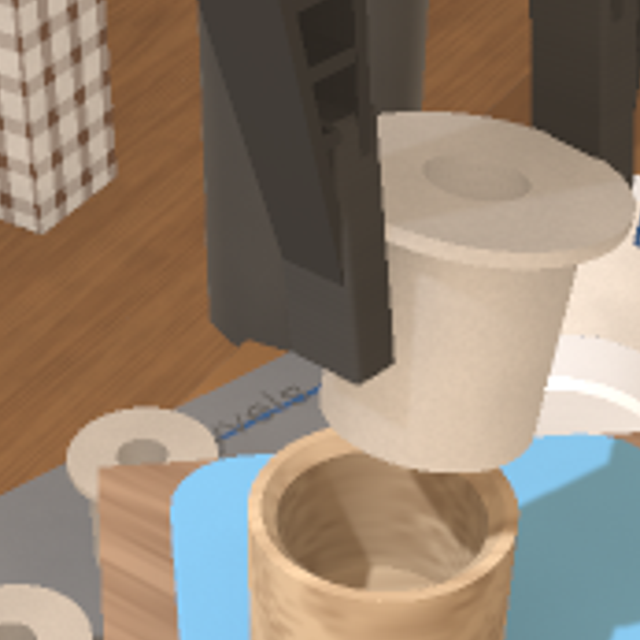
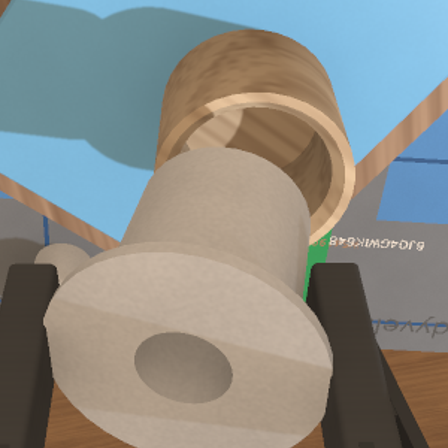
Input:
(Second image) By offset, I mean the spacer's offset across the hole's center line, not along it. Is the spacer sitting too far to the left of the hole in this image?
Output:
Yes
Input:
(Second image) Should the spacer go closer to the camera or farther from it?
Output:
Farther
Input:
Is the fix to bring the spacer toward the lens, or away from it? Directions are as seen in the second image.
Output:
Away from the lens, 2.1 mm.
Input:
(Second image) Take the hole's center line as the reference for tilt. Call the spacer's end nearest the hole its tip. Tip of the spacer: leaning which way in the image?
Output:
Right
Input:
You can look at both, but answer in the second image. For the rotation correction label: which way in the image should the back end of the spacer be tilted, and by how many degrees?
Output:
Right, 10°
